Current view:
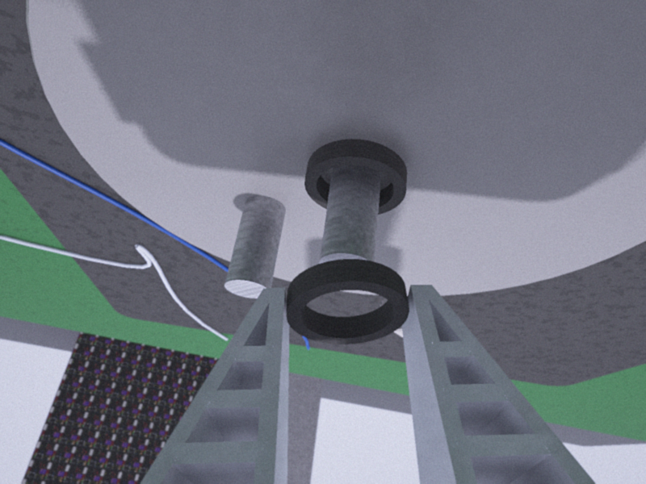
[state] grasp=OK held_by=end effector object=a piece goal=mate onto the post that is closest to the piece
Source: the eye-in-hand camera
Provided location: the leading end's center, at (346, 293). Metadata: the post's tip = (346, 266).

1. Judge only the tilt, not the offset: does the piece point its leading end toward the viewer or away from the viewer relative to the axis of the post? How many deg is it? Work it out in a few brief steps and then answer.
If it were straight, the piece would be seen about 68° from end-on
It's seen about 57° from end-on
Its tail end leans 68 - 57 = 11° toward the viewer, so its leading end points away from the viewer
=> away, 11°
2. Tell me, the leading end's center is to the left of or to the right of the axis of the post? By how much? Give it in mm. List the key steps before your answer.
Leading end at (346, 293), post at (346, 266)
Gap along the axis ≈ 7.8 mm
Pushed straight on, it lands at (349, 261)
Its miss has a component of 2.8 px to the right
Scale that way ≈ 4.48 px/mm
Offset = 2.8 / 4.48 = 0.6 mm
=> right, 0.6 mm
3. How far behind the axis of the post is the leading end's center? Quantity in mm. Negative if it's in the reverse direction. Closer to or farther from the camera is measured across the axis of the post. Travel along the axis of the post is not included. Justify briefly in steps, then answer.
Leading end at (346, 293), post at (346, 266)
Gap along the axis ≈ 7.8 mm
Pushed straight on, it lands at (349, 261)
Its miss has a component of 5.1 px toward the viewer
Scale that way ≈ 1.95 px/mm
Offset = 5.1 / 1.95 = 2.6 mm
=> -2.6
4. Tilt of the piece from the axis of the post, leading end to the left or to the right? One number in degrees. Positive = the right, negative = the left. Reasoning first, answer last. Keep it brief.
Leading end at (346, 293)
10 mm back along its center line: (348, 336)
If it were straight, that would be at (341, 339)
The difference has a component of 7.2 px to the right
At about 4.99 px/mm, that's 7.2 / 4.99 = 1.4 mm
Its tail end leans asin(1.4 / 10) = 8° that way, so its leading end points to the left
=> -8
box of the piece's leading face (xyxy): [287, 257, 405, 323]
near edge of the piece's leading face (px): (348, 257)
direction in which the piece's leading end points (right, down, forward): [-0.02, -0.77, 0.64]
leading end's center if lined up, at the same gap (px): (342, 297)
